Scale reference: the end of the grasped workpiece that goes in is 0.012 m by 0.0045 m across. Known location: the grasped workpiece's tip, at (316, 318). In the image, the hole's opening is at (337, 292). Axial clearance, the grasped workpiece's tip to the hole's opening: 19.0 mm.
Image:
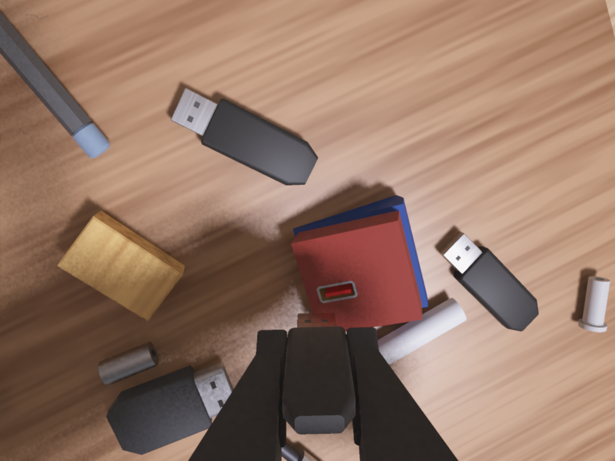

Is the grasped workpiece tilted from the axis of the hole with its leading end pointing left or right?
Left

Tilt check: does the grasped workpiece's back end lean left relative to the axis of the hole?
No

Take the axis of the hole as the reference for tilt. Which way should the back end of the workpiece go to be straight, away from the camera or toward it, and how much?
Away from the camera, 4 degrees.

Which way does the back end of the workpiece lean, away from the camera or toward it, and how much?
Toward the camera, 4 degrees.

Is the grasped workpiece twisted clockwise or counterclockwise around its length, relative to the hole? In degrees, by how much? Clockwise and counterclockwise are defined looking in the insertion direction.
14° clockwise

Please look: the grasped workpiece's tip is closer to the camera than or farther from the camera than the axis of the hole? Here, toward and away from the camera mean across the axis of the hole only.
Farther

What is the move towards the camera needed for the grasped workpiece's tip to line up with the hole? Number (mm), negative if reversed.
2.3
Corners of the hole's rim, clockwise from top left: (318, 288), (351, 282), (355, 295), (322, 301)
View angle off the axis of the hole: 26°
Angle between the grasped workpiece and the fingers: 27°
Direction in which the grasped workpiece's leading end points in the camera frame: [0.00, -0.30, 0.96]
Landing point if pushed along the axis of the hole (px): (325, 294)
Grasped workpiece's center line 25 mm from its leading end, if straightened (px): (299, 361)
